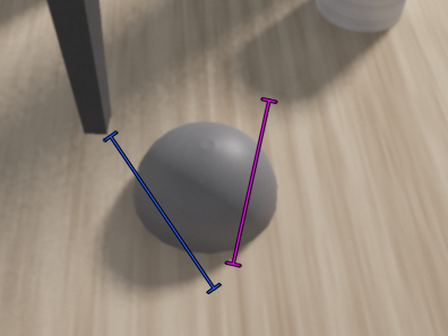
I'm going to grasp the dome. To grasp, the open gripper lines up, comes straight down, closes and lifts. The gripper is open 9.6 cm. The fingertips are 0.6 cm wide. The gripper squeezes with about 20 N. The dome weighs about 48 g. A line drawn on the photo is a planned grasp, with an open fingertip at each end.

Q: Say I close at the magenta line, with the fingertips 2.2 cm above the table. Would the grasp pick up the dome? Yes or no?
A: No
